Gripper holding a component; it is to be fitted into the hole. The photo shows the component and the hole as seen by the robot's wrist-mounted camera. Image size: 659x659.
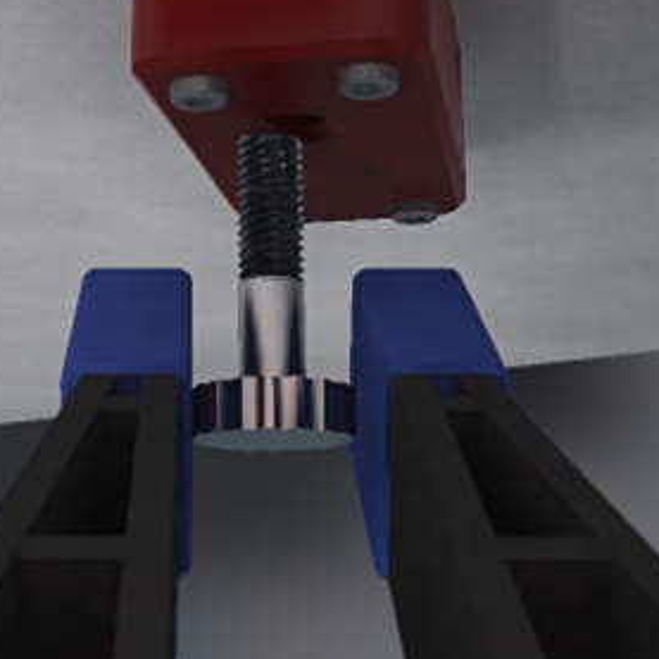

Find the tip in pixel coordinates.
(269, 140)
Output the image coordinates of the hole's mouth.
(294, 129)
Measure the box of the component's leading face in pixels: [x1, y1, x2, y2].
[237, 130, 301, 150]
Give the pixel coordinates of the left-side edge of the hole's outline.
(259, 130)
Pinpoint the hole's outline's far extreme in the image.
(294, 140)
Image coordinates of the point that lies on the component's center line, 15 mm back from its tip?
(271, 304)
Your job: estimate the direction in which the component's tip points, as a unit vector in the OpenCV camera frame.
[0.00, -0.96, 0.28]
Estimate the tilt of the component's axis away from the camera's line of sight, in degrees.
72
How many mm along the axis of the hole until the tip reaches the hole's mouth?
2 mm
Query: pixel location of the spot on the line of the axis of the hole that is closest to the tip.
(294, 145)
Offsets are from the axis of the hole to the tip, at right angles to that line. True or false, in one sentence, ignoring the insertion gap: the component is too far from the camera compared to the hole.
False, it is not too far from the camera.
